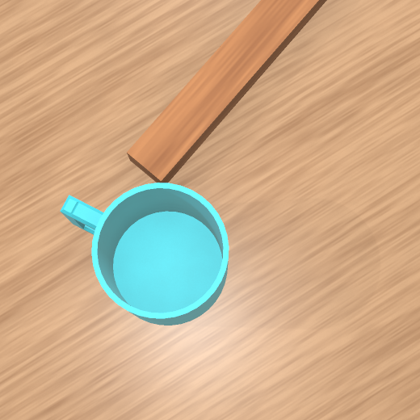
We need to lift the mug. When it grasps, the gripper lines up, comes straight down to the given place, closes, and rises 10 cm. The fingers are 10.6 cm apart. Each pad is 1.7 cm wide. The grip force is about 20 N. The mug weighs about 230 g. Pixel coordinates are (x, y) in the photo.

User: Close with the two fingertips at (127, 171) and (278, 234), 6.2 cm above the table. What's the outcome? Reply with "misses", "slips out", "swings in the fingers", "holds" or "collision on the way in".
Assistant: slips out
